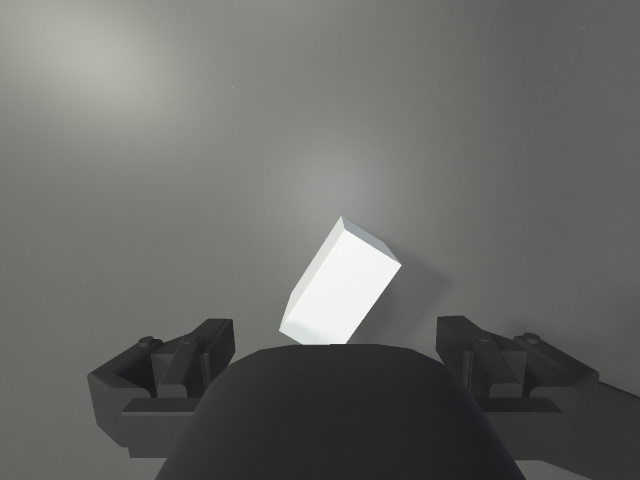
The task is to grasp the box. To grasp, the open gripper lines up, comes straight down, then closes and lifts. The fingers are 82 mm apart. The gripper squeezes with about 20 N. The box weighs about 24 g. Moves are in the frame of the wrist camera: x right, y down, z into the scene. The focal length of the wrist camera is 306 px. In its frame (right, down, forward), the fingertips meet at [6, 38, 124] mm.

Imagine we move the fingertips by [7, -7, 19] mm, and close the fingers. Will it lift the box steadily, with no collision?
No

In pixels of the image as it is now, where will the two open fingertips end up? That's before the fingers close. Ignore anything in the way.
[260, 308] and [435, 306]

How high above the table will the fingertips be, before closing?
55 mm

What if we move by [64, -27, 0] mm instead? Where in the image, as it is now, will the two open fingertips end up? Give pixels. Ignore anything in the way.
[390, 268] and [596, 265]

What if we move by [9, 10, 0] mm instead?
[255, 360] and [457, 358]
